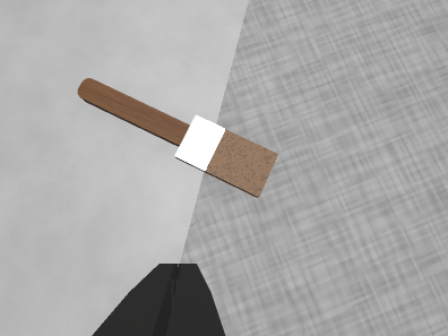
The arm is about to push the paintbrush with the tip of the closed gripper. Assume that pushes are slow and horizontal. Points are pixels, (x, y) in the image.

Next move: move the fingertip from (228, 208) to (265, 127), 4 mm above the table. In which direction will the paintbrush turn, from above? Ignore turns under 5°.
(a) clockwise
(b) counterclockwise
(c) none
b
